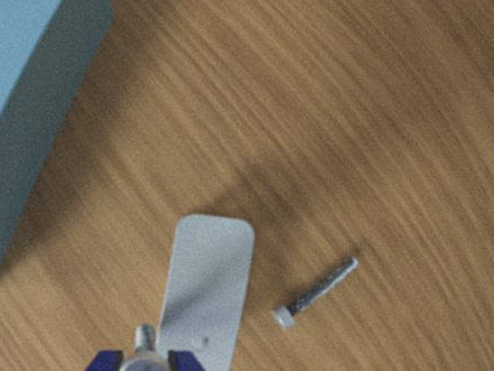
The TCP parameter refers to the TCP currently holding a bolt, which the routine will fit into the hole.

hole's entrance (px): (200, 343)
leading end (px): (145, 331)
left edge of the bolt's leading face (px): (136, 331)
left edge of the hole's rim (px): (190, 344)
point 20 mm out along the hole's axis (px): (205, 366)
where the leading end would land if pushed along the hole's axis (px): (145, 329)
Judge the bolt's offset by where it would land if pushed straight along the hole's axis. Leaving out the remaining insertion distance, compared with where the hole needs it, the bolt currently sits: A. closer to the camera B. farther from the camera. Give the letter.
A
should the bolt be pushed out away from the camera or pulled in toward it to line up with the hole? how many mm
pushed out away from the camera, 5.7 mm
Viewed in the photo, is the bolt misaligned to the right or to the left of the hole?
Left
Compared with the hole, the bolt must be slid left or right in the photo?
Right
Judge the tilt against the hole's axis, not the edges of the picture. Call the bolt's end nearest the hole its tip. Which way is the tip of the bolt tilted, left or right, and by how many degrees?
Left, 4 degrees
